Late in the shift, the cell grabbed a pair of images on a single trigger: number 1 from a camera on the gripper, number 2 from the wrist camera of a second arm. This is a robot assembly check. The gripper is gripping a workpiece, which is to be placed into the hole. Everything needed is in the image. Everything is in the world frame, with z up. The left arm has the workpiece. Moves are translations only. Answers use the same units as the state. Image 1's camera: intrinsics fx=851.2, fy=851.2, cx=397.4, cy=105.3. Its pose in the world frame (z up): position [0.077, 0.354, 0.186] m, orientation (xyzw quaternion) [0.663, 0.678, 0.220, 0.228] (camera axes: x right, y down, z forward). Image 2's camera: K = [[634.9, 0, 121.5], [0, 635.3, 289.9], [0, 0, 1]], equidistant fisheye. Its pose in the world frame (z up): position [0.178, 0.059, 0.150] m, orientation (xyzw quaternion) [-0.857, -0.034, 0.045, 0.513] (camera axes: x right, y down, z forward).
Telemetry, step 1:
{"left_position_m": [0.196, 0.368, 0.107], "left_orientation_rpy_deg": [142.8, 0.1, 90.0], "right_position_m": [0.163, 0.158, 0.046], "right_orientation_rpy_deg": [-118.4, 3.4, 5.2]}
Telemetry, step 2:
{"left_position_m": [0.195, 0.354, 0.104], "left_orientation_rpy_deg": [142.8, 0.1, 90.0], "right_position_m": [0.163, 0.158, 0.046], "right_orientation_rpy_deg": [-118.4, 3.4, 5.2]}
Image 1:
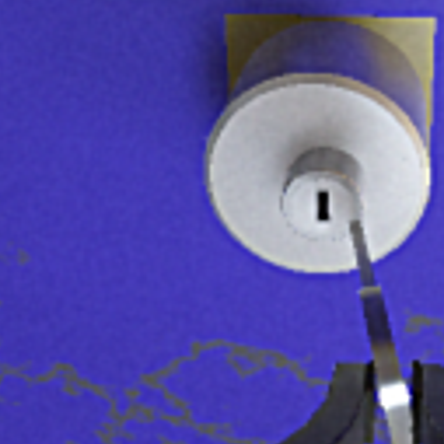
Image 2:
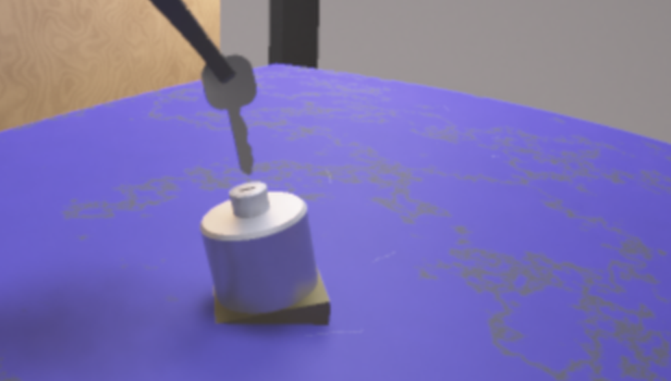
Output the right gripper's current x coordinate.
0.163 m
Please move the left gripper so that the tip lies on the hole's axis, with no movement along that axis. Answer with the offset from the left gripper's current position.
[-0.003, -0.007, -0.001]
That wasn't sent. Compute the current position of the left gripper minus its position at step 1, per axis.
[-0.001, -0.014, -0.003]
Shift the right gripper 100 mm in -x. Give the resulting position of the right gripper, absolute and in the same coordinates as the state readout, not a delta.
[0.063, 0.158, 0.046]
